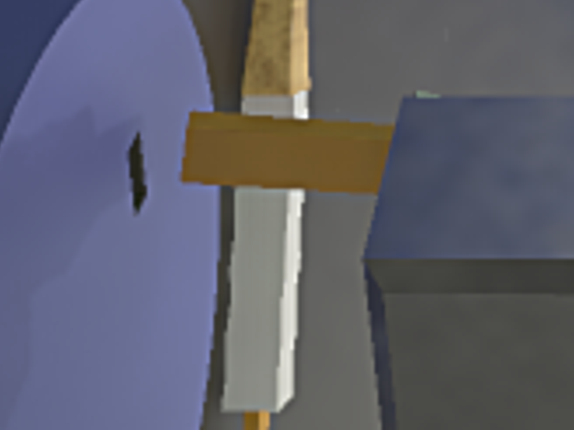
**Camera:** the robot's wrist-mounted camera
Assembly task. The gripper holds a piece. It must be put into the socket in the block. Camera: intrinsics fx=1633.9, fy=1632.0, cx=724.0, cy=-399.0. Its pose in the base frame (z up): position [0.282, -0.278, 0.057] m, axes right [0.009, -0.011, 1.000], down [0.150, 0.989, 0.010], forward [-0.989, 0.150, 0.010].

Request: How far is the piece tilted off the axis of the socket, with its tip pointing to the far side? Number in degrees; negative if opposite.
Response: -13
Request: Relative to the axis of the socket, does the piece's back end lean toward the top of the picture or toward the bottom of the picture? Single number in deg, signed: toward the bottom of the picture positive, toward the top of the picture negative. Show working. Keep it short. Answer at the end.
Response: Tip at x=184, y=146
10 mm back along its center line: x=330, y=156
If it were straight, that would be at x=328, y=147
The difference has a component of 8.3 px toward the bottom of the picture
At about 14.96 px/mm, that's 8.3 / 14.96 = 0.6 mm
Its back end leans asin(0.6 / 10) = 3° that way, so its tip points toward the top of the picture
Answer: 3
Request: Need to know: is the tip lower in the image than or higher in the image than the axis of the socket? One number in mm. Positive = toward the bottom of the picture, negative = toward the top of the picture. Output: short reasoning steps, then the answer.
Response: Tip at x=184, y=146, socket at x=137, y=173
Gap along the axis ≈ 2.2 mm
Pushed straight in, it lands at x=152, y=146
Its miss has a component of 27.6 px toward the top of the picture
Scale that way ≈ 15.39 px/mm
Offset = 27.6 / 15.39 = 1.8 mm
Answer: -1.8
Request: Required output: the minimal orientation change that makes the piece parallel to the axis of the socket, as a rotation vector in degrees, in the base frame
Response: [9, 10, 0]
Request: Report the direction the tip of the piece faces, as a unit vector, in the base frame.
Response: [0.18, -0.16, -0.97]
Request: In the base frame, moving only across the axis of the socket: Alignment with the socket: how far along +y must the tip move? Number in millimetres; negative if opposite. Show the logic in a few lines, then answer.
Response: Move toward the bottom of the picture ≈ 1.8 mm, along [0.46, 0.89, 0.00]
Move to the far side ≈ -2.6 mm, along [-0.89, 0.46, 0.00]
y: 1.8 × 0.89 + -2.6 × 0.46 = 0.4 mm
Answer: 0.4
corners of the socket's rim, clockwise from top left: x=139, y=132, x=146, y=194, x=135, y=215, x=128, y=152
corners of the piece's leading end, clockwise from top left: x=190, y=109, x=183, y=165, x=179, y=183, x=186, y=127
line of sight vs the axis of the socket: 72°
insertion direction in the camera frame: [-1.00, -0.01, -0.01]
